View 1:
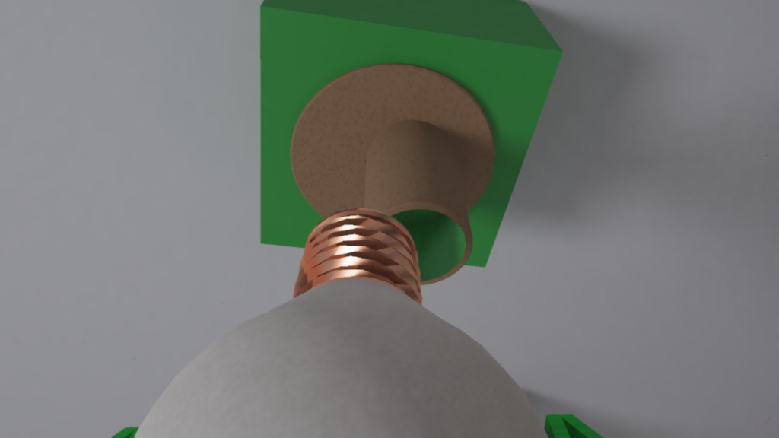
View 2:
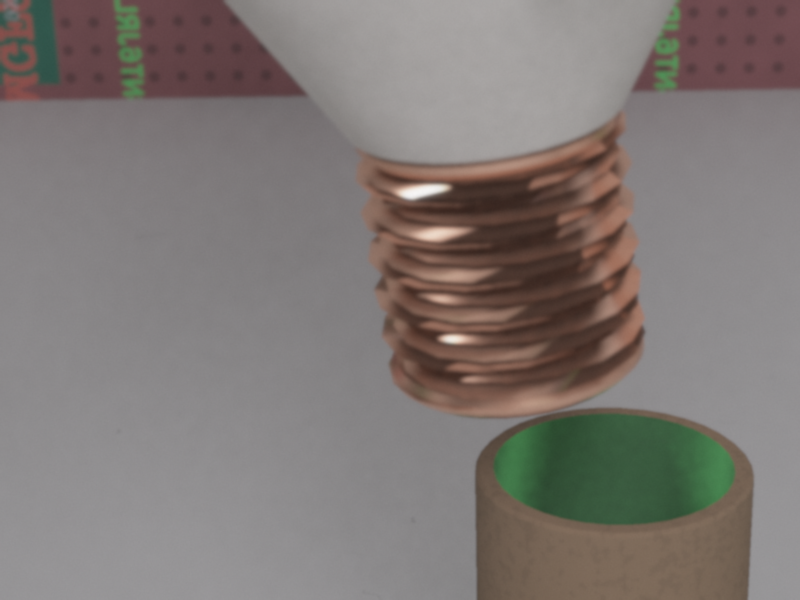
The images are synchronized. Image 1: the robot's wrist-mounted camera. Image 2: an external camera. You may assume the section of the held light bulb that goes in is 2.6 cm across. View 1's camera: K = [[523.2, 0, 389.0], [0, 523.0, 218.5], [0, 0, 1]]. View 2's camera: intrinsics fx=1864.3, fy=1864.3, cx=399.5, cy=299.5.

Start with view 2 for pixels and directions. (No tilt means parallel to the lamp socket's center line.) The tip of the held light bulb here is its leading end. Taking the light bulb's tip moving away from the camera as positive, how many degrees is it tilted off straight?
3°

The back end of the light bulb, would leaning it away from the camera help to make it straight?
Yes

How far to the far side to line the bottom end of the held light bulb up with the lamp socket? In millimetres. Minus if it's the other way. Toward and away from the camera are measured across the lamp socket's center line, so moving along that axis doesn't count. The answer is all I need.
20

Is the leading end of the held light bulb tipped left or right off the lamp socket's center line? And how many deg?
6° right

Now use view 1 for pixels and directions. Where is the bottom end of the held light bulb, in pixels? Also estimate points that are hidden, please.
[361, 254]

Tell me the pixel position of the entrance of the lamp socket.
[417, 247]

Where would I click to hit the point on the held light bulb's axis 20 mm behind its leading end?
[357, 313]

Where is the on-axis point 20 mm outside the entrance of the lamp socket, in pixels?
[421, 299]

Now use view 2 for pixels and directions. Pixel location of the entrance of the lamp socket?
[613, 466]

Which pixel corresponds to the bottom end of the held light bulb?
[518, 360]

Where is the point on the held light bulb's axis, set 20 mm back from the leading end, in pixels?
[493, 171]

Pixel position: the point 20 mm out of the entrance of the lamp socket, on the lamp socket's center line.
[616, 301]

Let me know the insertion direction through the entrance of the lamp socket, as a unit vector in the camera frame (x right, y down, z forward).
[0.03, 0.92, 0.38]

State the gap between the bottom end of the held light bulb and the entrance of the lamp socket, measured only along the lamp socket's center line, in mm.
22

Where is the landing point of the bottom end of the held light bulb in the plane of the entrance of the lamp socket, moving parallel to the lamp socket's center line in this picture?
[518, 555]

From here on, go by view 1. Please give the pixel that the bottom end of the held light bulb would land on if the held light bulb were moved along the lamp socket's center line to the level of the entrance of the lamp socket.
[364, 197]

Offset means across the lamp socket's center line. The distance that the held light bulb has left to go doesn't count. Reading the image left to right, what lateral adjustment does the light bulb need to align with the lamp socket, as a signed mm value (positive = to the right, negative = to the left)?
+14 mm

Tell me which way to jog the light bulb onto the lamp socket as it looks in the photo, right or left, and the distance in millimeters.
Right, 14 millimeters
